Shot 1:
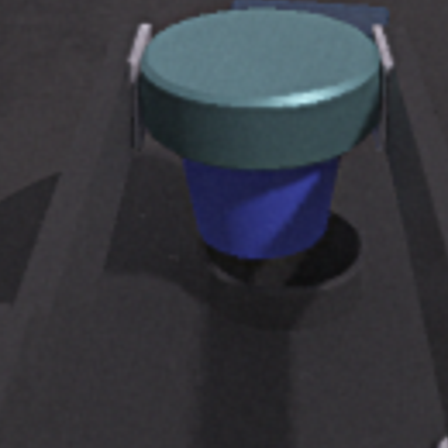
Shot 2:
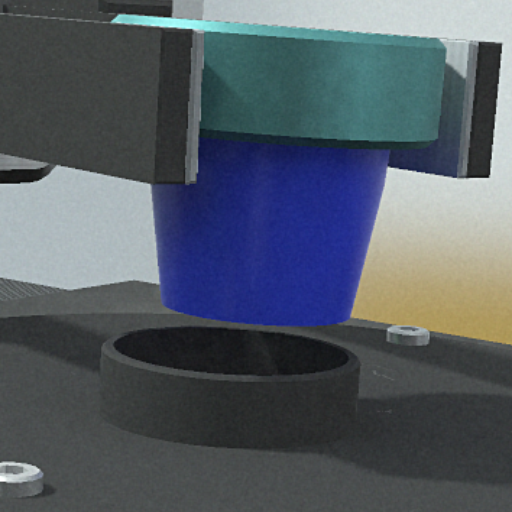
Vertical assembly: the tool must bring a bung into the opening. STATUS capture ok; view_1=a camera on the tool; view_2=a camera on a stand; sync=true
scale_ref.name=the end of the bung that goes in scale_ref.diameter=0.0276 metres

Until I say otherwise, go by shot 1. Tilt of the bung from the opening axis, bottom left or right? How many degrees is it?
right, 1 deg
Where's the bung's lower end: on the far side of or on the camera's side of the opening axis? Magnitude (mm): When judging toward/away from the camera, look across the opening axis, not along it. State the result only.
camera's side, 0.6 mm
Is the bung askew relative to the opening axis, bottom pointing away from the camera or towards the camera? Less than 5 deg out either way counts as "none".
none
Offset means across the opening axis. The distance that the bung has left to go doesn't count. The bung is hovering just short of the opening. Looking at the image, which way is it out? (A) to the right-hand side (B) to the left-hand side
B
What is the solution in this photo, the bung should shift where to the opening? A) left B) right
B
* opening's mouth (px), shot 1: [283, 241]
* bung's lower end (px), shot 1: [262, 221]
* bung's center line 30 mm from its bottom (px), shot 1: [260, 64]
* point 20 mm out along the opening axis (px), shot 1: [285, 143]
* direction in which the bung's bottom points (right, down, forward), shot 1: [0.02, 0.92, 0.40]
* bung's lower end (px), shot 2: [255, 308]
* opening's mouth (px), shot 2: [231, 350]
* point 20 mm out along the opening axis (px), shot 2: [241, 180]
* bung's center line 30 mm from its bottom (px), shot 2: [276, 51]
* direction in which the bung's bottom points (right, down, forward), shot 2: [-0.07, 0.97, 0.23]
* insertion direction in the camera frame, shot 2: [-0.06, 0.97, 0.24]
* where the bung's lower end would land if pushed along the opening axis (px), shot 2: [253, 347]
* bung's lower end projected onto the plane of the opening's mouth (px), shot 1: [261, 243]
